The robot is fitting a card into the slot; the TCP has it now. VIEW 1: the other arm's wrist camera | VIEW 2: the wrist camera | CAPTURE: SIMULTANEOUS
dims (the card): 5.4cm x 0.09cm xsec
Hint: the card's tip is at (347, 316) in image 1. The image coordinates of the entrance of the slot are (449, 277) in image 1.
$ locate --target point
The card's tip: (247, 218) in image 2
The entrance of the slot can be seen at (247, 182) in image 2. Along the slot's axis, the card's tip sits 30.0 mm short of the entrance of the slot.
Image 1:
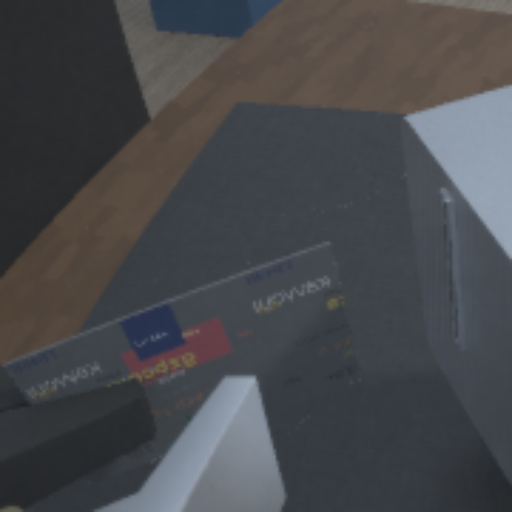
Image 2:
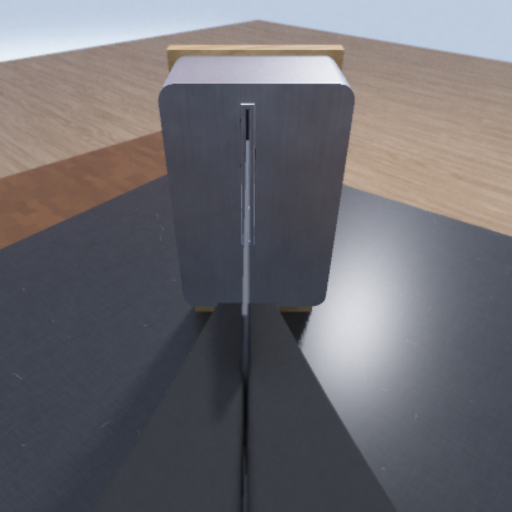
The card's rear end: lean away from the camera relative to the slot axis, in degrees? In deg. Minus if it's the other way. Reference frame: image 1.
0

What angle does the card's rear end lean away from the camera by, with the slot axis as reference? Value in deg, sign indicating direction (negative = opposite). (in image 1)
0

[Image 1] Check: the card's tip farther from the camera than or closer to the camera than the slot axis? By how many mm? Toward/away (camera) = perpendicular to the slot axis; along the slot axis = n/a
closer, 0.1 mm
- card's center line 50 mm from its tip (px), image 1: (171, 383)
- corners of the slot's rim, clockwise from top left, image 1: (442, 203), (444, 206), (456, 340), (454, 337)
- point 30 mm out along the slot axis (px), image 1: (347, 316)
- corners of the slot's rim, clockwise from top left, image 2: (245, 113), (249, 113), (249, 238), (246, 238)
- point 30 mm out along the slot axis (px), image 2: (247, 218)
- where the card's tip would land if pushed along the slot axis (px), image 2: (248, 182)
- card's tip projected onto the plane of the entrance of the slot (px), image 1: (449, 277)
